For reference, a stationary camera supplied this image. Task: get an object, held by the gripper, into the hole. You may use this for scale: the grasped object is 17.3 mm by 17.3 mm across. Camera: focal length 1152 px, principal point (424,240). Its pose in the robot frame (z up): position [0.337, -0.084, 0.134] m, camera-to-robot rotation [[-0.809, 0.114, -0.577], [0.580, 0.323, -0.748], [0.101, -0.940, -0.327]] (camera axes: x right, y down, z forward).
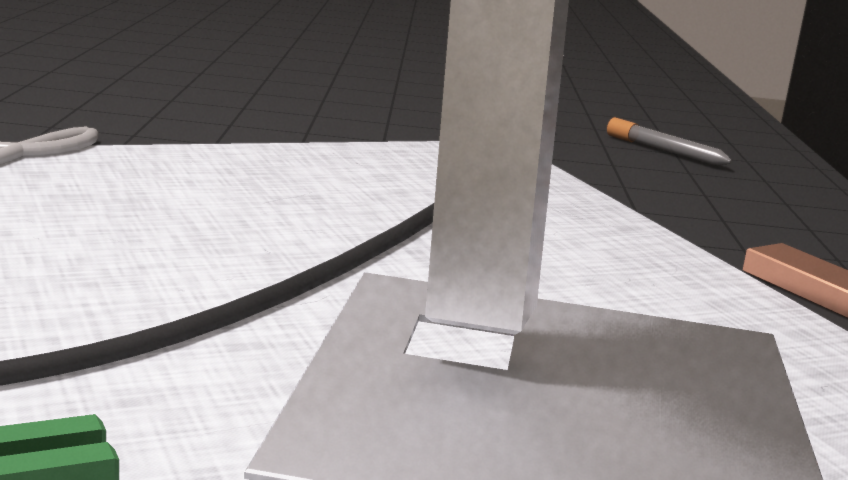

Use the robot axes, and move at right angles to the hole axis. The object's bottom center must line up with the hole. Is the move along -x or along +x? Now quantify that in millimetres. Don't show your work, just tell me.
0.0 mm

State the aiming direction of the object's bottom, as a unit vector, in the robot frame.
[0.04, 0.10, -0.99]

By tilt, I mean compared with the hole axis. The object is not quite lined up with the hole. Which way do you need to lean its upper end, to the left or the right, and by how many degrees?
To the right, 2°

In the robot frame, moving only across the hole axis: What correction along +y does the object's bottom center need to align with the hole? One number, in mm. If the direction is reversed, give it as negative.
-5.0

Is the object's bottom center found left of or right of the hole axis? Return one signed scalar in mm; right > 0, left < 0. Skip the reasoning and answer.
3.2

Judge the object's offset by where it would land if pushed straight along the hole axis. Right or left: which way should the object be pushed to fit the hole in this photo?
It should be pushed to the left.

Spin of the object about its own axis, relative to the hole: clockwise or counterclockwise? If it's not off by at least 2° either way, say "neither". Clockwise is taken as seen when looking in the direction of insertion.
clockwise

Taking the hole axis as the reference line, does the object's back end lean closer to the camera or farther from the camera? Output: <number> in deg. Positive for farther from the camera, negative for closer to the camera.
6

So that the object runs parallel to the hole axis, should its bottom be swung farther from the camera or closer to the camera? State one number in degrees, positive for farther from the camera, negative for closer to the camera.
6

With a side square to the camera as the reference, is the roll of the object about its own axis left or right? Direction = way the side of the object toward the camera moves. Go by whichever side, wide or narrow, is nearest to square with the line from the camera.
left

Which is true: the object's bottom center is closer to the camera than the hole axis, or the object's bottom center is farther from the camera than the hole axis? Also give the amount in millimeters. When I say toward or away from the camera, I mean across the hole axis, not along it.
3.8 mm closer

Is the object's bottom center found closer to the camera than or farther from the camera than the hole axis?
closer

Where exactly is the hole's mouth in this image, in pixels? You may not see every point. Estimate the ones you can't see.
(461,340)

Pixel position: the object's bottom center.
(482,316)

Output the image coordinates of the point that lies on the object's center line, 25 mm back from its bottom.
(494,182)

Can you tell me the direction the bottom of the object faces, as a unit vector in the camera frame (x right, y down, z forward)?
[-0.08, 0.97, 0.23]

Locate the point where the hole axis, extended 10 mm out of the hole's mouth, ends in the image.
(467,291)

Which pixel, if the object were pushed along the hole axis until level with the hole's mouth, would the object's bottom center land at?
(477,351)
